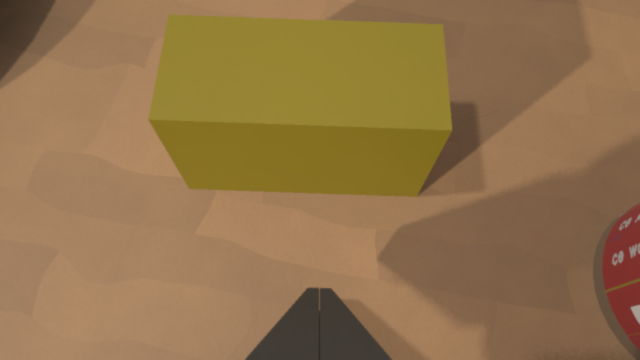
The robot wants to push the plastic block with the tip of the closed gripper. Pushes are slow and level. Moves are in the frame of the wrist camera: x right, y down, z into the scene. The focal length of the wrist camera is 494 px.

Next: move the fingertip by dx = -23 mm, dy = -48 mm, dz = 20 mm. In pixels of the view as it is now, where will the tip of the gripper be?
(239, 109)

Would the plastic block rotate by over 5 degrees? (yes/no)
yes
